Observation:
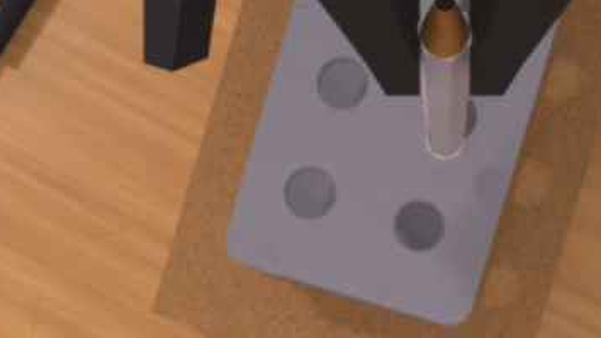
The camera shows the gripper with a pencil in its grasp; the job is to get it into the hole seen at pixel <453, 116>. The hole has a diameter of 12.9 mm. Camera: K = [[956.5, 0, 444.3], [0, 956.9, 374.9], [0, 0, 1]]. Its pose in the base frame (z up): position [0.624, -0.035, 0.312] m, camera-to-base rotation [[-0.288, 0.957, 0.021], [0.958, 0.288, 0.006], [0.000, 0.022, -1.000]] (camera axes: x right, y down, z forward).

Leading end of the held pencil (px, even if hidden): [444, 148]
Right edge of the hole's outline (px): [477, 116]
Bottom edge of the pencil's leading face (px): [444, 163]
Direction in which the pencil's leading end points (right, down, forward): [0.00, -0.02, 1.00]
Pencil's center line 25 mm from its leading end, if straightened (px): [444, 124]
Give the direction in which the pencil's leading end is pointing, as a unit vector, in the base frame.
[0.00, 0.00, -1.00]
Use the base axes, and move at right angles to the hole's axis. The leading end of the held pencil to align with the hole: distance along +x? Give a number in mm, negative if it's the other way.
-11.2
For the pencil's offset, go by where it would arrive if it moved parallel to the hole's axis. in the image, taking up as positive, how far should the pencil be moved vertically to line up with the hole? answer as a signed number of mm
+11.0 mm
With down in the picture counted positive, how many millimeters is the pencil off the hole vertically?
11.0 mm
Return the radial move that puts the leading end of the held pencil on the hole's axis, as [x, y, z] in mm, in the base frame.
[-11.2, -1.1, 0.0]
